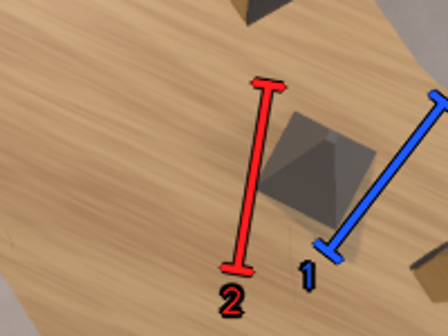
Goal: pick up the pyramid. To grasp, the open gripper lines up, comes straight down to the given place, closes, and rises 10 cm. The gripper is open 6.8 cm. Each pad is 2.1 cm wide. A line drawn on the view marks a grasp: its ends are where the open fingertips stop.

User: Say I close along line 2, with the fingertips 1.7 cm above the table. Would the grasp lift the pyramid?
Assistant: No.
